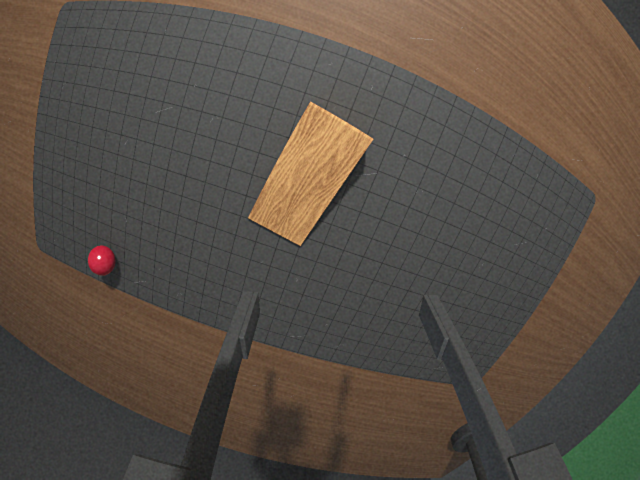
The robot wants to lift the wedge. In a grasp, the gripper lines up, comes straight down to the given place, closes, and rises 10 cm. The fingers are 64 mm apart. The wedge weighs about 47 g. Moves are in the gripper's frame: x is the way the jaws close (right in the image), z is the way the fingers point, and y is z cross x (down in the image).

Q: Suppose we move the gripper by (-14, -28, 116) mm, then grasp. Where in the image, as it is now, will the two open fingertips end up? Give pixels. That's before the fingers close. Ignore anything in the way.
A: (269, 172) and (359, 174)

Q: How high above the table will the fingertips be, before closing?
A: 25 mm

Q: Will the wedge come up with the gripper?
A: No
